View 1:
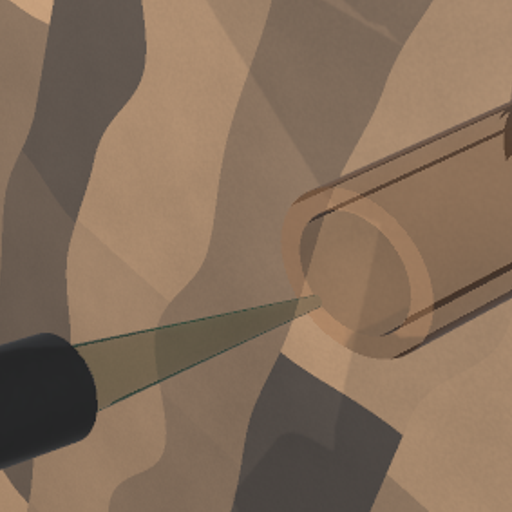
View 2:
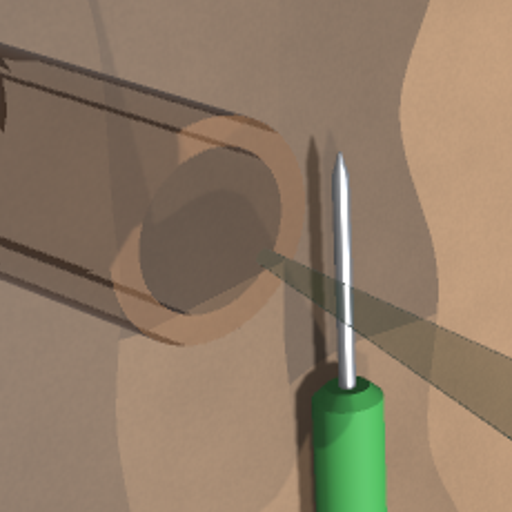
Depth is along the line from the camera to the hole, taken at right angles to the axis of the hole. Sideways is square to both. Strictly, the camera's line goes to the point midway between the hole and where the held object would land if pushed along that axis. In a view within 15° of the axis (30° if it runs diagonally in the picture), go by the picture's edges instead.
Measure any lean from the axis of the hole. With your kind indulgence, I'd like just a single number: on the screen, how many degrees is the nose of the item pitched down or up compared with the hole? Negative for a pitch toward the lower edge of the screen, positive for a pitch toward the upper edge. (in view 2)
+8°
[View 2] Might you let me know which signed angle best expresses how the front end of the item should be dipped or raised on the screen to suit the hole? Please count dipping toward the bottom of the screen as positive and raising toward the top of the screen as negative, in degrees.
+8°
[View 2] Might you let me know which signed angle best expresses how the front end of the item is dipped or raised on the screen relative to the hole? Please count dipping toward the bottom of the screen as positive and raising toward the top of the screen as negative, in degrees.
-8°
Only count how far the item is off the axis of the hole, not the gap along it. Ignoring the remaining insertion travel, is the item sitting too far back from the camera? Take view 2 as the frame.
No.
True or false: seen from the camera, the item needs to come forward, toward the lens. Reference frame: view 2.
False
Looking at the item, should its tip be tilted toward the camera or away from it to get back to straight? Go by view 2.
away
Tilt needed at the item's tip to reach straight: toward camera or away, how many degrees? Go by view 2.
Away, 6°
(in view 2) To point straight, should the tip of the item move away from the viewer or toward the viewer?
away
